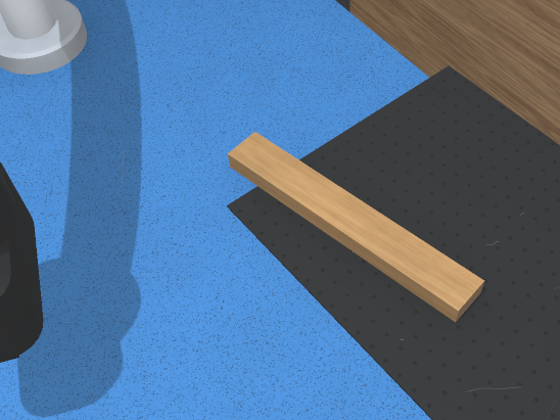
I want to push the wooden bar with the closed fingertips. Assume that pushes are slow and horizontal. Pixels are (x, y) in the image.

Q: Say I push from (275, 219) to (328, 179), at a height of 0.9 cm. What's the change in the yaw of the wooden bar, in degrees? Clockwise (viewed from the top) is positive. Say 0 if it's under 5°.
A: 22
